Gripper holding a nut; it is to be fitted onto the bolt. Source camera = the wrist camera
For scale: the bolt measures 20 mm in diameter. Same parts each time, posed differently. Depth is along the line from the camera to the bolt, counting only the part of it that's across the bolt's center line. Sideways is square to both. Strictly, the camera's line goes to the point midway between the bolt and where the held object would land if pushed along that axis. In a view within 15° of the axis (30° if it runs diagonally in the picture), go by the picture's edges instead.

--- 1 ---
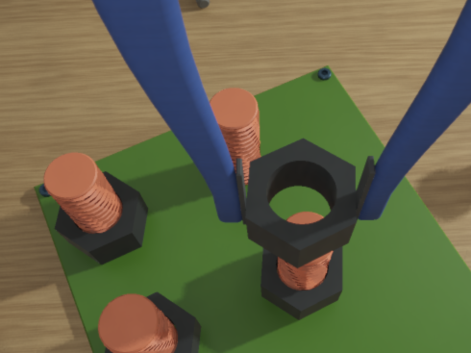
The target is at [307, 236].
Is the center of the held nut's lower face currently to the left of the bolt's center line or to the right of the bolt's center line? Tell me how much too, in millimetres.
left, 3.6 mm
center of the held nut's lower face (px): [299, 214]
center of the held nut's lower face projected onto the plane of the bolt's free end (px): [297, 225]

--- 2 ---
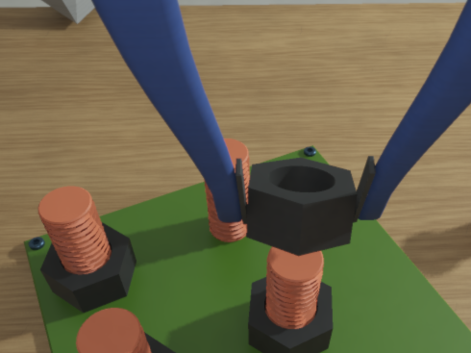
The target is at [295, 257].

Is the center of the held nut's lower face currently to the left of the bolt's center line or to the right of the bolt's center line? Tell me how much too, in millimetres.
left, 0.3 mm
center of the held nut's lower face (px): [297, 226]
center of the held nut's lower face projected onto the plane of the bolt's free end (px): [295, 252]

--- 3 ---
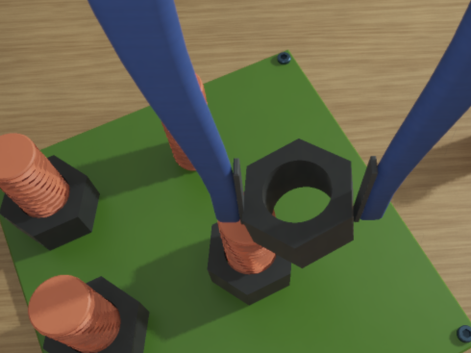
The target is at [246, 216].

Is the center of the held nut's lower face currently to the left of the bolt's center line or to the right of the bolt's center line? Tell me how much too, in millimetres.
right, 18.8 mm
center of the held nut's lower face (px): [303, 215]
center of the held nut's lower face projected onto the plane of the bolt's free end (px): [303, 219]

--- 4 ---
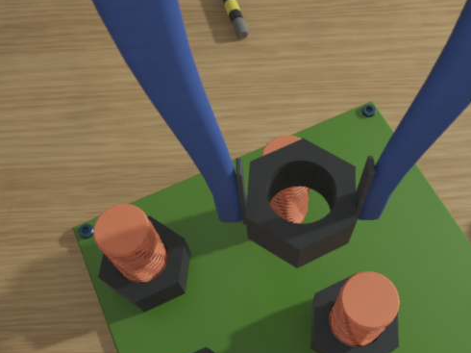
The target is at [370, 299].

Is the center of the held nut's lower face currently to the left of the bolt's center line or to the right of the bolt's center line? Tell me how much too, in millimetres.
left, 30.5 mm
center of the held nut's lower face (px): [298, 214]
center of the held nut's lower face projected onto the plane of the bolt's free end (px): [297, 227]

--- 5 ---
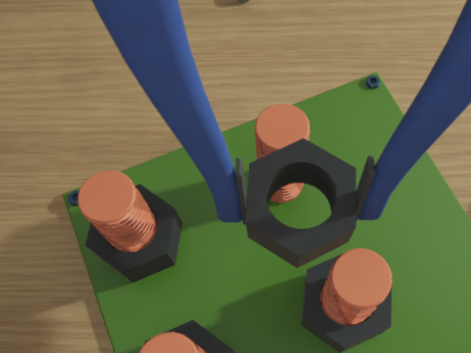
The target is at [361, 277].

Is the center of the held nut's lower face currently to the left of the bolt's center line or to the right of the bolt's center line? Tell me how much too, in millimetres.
left, 25.2 mm
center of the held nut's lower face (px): [299, 212]
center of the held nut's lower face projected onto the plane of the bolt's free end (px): [298, 214]
